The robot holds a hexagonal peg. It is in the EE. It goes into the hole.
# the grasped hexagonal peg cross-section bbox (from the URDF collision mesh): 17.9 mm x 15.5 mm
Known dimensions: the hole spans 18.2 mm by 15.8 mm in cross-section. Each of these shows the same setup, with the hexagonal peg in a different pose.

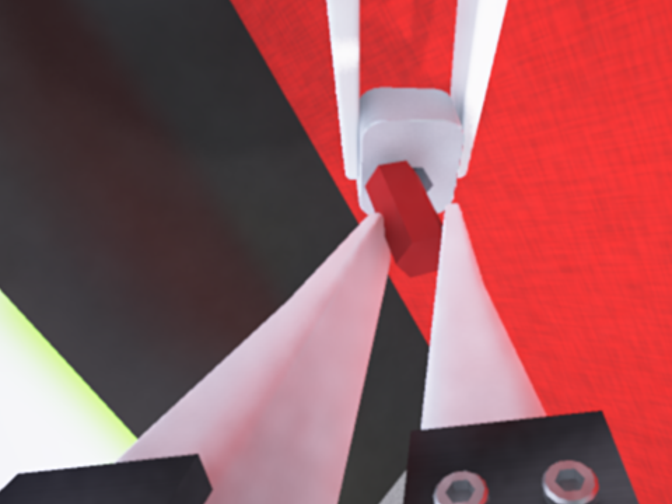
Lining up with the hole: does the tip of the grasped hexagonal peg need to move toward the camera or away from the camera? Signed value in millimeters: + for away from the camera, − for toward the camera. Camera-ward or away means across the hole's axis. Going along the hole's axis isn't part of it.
5.4
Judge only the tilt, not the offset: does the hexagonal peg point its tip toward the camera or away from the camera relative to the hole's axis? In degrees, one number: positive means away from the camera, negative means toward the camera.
-3

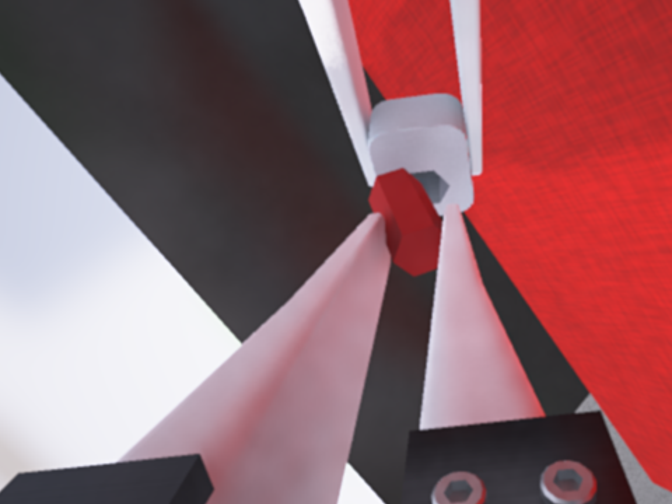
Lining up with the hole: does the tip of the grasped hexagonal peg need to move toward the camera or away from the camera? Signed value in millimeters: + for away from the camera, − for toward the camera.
6.4
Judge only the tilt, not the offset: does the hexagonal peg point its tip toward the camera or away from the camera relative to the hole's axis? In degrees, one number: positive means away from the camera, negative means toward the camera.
12

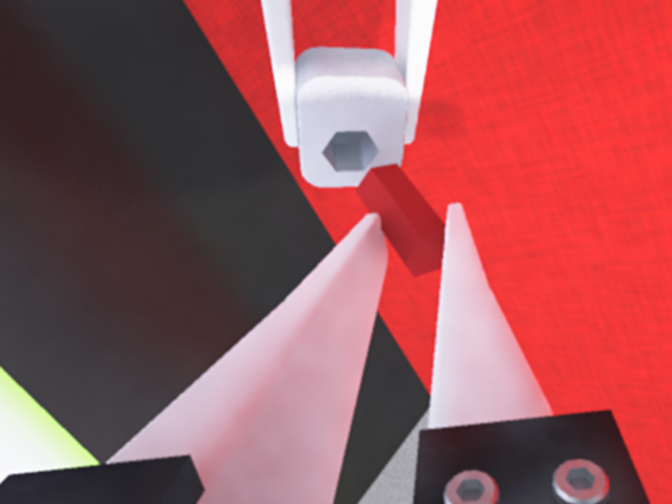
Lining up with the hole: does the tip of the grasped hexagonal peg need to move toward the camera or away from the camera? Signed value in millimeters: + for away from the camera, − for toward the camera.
-7.6
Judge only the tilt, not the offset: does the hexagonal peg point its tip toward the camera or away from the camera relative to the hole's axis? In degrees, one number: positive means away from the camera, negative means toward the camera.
-3

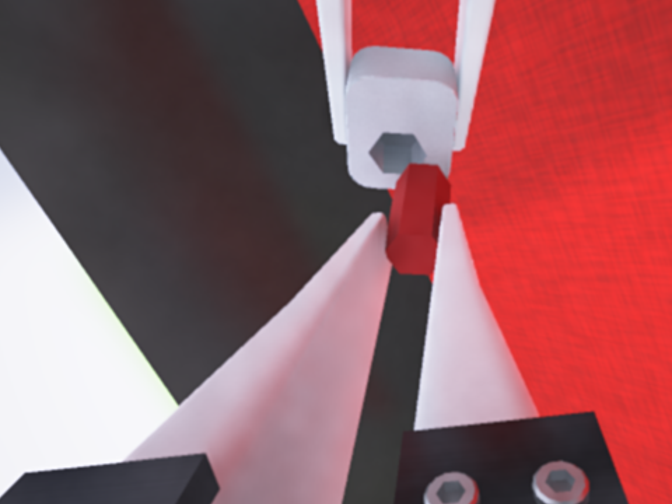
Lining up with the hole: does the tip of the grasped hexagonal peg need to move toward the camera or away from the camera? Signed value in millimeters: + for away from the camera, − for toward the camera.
-10.9
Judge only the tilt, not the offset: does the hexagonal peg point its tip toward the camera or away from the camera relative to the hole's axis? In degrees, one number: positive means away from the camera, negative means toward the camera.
3

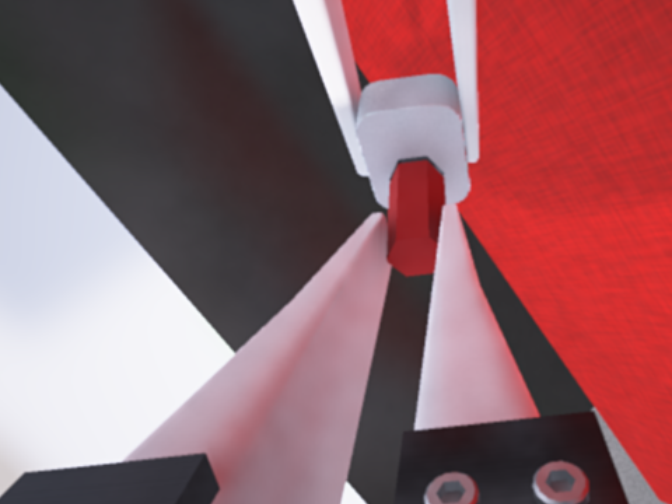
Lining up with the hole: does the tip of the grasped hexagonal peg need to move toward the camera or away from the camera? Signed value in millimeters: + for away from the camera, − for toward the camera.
0.0
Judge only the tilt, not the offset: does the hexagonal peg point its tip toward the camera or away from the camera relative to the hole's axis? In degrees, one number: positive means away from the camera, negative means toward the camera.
0

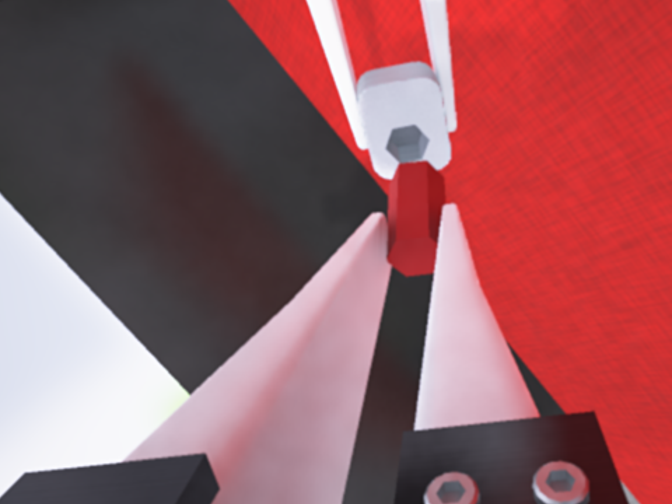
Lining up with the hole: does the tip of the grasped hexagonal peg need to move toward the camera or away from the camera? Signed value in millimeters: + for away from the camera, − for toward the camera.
8.4
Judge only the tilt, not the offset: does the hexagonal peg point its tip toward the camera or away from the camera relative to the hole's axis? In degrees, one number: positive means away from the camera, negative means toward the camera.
-9

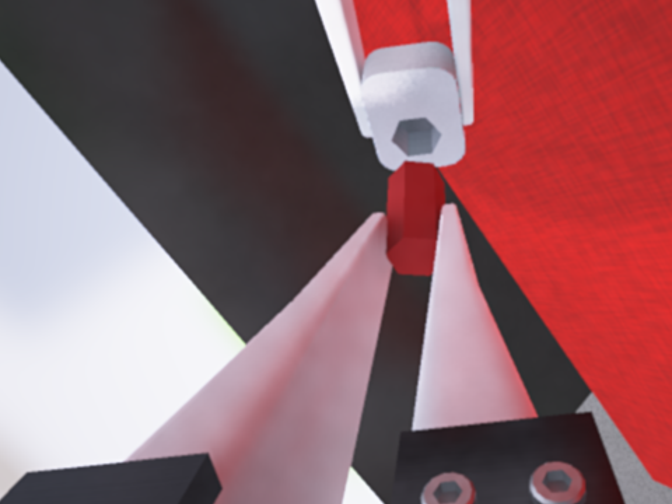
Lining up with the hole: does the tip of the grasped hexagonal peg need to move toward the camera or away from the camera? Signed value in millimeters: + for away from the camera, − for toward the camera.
0.0
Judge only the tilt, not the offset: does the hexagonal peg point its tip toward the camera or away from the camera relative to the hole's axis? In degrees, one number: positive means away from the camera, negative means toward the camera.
0

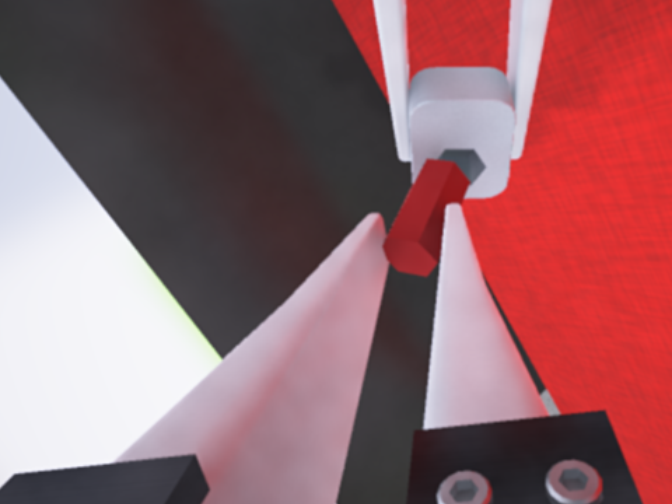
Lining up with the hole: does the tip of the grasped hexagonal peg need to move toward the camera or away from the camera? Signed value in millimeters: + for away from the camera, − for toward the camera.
-0.1
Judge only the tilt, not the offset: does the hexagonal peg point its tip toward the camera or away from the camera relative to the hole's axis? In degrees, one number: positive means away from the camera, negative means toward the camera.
-1
